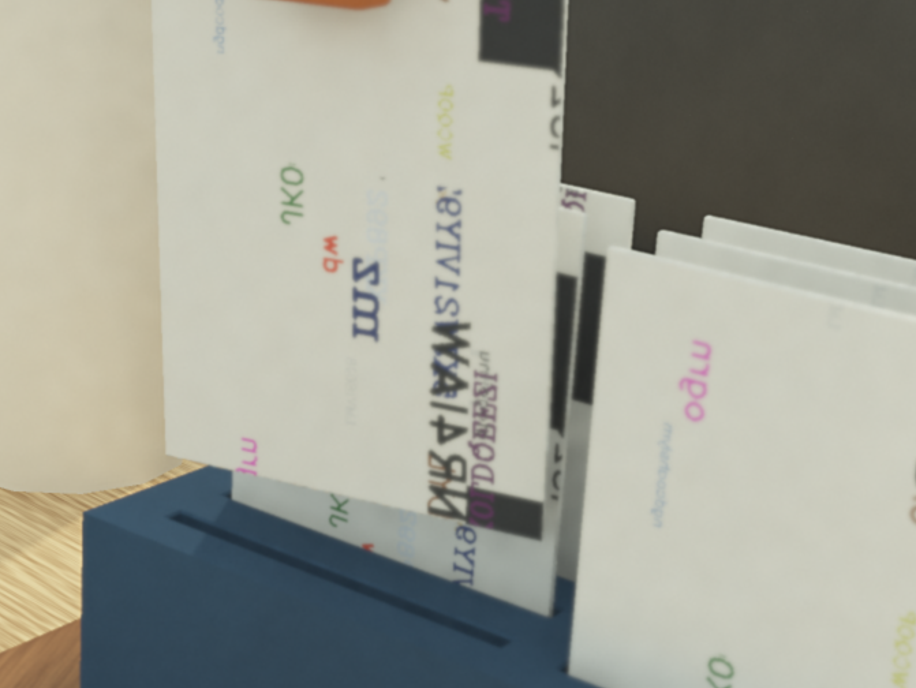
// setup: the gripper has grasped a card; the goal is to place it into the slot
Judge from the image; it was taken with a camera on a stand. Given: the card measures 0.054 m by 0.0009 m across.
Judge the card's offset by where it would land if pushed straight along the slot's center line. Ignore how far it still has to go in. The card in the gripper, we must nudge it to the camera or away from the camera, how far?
Away from the camera, 1 mm.
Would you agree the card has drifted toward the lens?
Yes
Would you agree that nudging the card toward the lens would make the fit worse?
Yes
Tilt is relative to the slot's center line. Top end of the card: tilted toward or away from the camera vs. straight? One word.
toward
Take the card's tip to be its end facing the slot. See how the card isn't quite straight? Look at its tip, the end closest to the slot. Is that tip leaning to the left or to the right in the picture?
Right
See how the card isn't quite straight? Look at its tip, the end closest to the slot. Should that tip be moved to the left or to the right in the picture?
Left
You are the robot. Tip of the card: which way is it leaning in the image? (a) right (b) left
a
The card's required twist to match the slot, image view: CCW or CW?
CW
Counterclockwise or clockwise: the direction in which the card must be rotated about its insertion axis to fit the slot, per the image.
clockwise
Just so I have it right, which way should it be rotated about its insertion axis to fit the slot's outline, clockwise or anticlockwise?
Clockwise
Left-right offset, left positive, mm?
-2 mm
